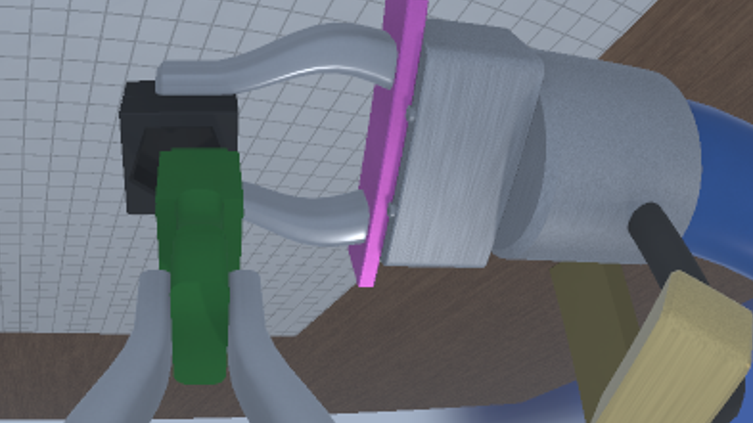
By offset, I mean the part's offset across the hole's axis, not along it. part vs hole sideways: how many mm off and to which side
5.6 mm, right
